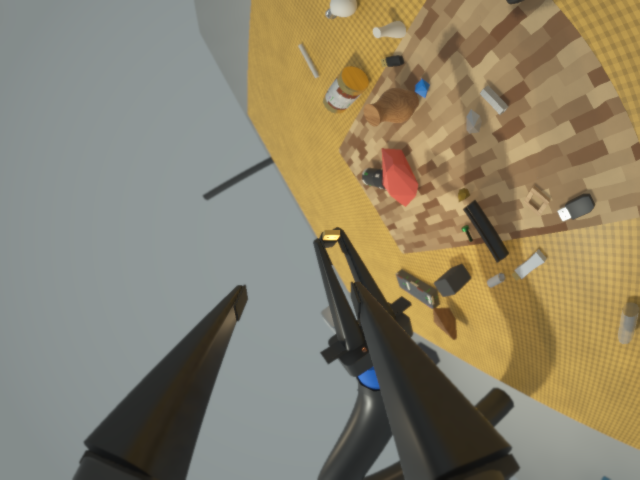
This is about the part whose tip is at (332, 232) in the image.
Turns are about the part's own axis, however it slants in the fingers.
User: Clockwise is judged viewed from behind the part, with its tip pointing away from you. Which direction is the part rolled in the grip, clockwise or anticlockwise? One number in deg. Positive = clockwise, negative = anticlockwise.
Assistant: -29

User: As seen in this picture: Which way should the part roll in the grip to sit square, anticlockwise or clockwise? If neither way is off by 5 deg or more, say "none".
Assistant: Anticlockwise
